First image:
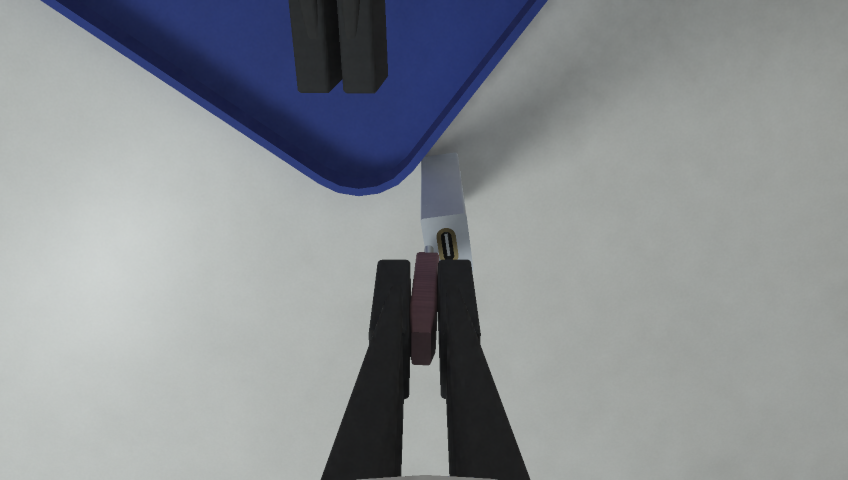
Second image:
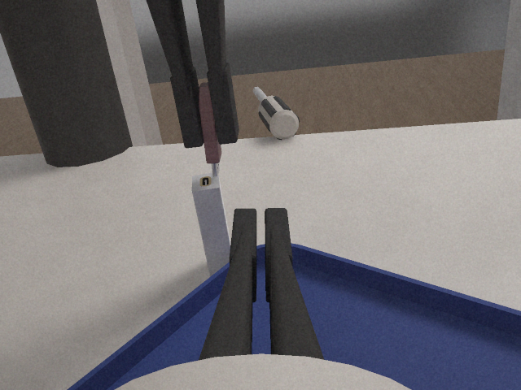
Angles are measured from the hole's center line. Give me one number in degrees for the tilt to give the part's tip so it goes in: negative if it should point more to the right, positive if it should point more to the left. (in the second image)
-3°

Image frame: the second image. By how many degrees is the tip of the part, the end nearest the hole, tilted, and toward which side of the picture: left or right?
3° to the left

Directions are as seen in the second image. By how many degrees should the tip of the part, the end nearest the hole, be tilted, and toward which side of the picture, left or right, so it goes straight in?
3° to the right

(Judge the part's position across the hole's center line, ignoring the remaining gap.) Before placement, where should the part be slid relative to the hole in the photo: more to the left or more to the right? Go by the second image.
It should be slid more to the left.

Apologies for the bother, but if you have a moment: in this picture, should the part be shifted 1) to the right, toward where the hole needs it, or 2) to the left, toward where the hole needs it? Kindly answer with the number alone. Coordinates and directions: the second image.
2

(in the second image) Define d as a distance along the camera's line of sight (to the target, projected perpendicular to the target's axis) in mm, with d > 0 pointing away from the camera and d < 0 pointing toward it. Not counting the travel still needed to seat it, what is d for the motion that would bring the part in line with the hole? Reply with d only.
-1.5

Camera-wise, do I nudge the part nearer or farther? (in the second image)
nearer

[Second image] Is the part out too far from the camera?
Yes

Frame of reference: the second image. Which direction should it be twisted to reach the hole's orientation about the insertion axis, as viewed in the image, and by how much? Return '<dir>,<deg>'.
counterclockwise,8
